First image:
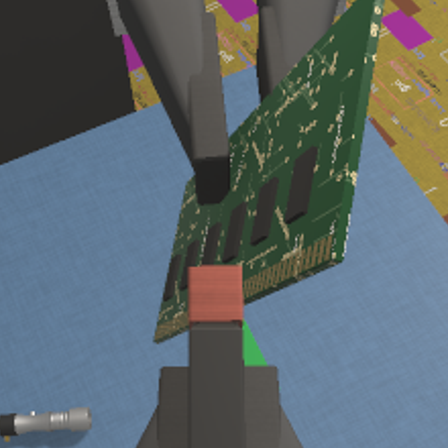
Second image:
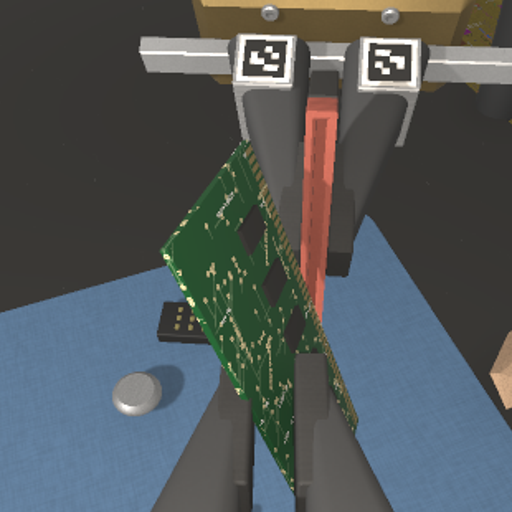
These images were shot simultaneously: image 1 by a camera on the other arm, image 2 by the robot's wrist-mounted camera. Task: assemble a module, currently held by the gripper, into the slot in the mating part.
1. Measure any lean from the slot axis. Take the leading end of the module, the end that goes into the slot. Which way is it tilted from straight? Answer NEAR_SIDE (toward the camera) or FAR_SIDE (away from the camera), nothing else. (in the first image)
FAR_SIDE
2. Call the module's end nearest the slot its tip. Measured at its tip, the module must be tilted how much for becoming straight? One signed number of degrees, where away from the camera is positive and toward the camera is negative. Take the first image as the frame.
-2°
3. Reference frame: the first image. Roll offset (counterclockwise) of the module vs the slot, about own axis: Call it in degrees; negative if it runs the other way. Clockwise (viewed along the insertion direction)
21
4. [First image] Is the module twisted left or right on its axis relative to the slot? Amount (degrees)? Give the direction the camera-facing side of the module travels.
Right, 21°
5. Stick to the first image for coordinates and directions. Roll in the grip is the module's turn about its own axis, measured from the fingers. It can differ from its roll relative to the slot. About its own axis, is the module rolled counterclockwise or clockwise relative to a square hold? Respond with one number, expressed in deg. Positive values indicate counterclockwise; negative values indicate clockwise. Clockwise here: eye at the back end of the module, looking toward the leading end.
21
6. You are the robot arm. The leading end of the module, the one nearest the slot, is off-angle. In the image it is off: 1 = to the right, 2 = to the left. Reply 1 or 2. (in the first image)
2
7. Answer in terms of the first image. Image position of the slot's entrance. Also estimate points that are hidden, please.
(218, 349)
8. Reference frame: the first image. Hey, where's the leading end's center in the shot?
(218, 315)
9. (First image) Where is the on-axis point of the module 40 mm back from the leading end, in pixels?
(254, 127)
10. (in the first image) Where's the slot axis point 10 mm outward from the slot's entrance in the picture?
(218, 299)
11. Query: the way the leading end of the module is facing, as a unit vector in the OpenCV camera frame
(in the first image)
[-0.18, 0.96, -0.19]
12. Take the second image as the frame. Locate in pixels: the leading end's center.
(310, 303)
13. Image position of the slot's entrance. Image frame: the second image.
(311, 286)
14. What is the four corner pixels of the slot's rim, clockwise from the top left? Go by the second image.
(315, 127), (326, 128), (309, 391), (302, 391)
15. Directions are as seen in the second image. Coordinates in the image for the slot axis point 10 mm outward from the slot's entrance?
(310, 311)
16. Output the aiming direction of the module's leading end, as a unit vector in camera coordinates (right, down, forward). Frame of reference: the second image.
[0.28, -0.66, 0.69]
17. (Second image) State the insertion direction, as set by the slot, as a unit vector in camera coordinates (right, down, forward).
[0.09, -0.71, 0.70]
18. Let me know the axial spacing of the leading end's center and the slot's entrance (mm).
7 mm
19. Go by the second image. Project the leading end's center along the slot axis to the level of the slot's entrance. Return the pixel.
(311, 286)
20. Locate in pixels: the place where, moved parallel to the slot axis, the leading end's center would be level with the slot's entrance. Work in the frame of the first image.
(218, 349)
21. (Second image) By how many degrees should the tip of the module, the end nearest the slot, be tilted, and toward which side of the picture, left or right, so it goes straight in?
11° to the left
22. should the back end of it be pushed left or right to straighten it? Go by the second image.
right
